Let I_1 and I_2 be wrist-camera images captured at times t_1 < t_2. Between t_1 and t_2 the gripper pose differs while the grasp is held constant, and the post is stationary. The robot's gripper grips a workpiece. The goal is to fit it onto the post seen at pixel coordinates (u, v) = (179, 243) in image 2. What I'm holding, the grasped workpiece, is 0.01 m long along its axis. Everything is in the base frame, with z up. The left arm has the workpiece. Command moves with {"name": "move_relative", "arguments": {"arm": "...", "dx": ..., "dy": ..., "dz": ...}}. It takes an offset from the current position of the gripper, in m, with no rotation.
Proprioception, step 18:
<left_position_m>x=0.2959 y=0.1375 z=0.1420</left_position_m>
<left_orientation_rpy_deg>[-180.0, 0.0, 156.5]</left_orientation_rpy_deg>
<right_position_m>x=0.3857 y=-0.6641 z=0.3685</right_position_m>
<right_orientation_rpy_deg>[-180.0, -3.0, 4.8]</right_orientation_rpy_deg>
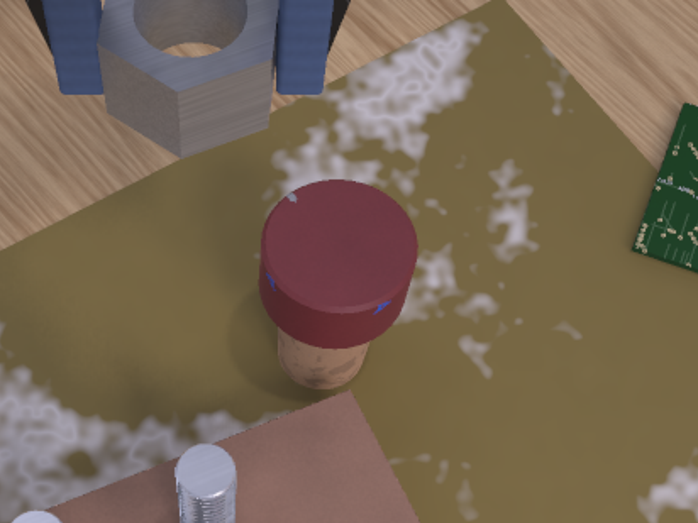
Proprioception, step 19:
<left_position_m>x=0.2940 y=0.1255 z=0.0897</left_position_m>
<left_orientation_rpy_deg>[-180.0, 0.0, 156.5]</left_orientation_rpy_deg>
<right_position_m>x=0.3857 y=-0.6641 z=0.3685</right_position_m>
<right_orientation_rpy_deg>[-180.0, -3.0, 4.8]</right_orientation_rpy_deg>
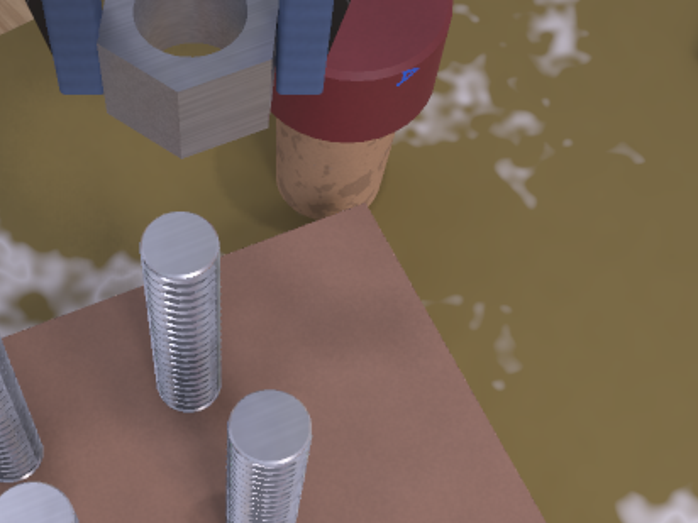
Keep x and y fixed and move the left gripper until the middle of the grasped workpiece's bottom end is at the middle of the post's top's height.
{"name": "move_relative", "arguments": {"arm": "left", "dx": 0.0000, "dy": 0.0000, "dz": -0.0270}}
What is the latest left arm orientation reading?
[-180.0, 0.0, 156.5]
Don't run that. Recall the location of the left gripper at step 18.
x=0.2959 y=0.1375 z=0.1420
